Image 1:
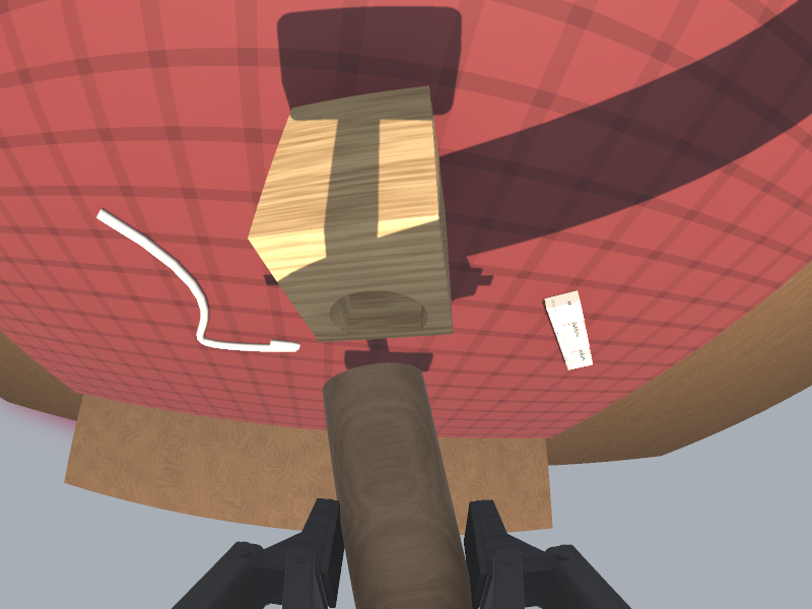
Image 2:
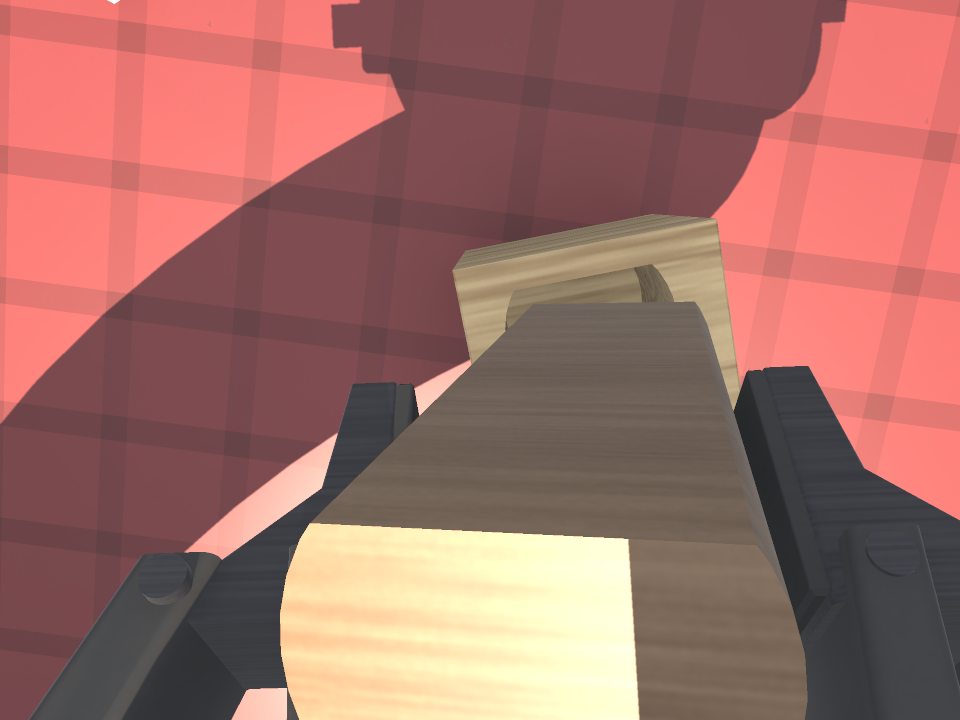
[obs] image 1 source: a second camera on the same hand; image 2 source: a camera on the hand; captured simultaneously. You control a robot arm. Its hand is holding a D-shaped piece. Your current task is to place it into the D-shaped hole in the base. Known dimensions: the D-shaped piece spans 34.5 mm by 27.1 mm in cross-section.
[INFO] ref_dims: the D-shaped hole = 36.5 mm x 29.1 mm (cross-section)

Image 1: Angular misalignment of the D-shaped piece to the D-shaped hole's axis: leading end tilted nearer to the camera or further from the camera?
further
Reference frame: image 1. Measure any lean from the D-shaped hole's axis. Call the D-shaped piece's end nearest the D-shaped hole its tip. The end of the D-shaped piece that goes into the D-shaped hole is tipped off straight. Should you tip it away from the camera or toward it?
toward
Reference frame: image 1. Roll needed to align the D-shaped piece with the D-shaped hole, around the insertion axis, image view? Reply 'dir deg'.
ccw 9
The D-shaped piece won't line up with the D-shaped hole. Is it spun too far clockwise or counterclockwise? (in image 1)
It's spun 9° too far clockwise.
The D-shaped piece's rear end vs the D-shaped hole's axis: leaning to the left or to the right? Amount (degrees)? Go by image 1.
right, 11°
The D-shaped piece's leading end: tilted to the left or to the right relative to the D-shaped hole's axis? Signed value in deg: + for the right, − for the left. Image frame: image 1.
-11
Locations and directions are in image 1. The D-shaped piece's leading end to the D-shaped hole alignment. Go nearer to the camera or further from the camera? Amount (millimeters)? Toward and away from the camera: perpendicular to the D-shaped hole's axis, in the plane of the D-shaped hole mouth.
further, 1.2 mm
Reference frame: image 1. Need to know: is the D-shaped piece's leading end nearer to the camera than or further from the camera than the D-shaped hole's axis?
nearer
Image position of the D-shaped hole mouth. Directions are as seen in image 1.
(378, 317)
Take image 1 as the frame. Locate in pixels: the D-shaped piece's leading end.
(373, 385)
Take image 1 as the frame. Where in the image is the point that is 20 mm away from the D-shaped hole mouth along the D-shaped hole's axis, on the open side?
(376, 367)
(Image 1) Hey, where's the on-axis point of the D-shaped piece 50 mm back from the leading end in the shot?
(400, 533)
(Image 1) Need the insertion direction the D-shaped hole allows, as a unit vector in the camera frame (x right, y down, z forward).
[0.01, -0.85, 0.52]
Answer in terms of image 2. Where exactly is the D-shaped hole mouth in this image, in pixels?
(591, 327)
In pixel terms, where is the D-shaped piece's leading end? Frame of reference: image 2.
(613, 357)
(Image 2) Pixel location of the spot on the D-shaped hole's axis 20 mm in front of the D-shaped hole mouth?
(603, 343)
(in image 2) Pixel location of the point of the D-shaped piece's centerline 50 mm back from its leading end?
(588, 446)
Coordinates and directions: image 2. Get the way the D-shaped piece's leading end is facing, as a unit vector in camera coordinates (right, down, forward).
[0.22, -0.22, 0.95]
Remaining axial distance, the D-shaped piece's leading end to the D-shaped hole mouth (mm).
27.2 mm
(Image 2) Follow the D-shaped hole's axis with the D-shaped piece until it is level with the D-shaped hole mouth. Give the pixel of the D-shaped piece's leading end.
(594, 333)
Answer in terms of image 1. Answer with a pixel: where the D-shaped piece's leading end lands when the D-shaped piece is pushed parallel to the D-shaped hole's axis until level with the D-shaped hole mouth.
(376, 316)
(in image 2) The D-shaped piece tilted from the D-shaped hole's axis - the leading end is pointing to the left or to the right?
right
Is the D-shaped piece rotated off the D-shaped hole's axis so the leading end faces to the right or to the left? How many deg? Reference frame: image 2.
right, 11°
